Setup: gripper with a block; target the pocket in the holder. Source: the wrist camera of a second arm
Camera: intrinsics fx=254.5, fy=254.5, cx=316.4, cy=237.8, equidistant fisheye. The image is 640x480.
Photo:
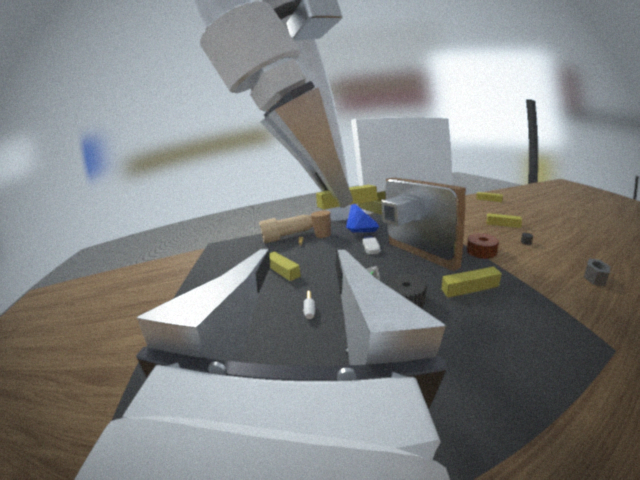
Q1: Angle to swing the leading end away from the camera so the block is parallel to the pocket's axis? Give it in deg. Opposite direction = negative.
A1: +2
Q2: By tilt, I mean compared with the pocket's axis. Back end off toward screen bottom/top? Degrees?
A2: Toward screen top, 4°
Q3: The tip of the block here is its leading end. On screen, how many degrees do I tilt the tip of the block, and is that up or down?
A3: 4°, up
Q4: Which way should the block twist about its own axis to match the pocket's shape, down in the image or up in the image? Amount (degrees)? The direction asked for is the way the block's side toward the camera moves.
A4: Can't tell exactly from this view: probably between 8° up and 20° down. I'd look again from closer, or from another side.
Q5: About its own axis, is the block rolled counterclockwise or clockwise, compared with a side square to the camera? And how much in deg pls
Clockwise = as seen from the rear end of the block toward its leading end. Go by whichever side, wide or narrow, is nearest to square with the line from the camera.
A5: Hard to tell from this view: somewhere between 31° clockwise and 3° clockwise. I'd look again from closer, or from another side.
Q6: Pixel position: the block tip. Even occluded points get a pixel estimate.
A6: (373, 192)
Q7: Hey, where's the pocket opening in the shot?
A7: (389, 213)
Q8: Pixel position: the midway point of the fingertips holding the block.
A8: (342, 203)
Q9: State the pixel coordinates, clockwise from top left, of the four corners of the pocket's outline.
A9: (383, 204), (394, 207), (394, 222), (384, 219)
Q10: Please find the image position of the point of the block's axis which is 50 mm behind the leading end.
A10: (331, 199)
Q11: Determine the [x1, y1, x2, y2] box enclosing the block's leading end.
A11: [369, 185, 377, 199]
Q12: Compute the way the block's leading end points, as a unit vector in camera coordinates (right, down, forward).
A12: [0.92, -0.22, 0.34]
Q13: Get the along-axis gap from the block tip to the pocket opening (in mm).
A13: 15 mm
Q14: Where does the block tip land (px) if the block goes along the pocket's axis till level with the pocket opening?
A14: (384, 189)
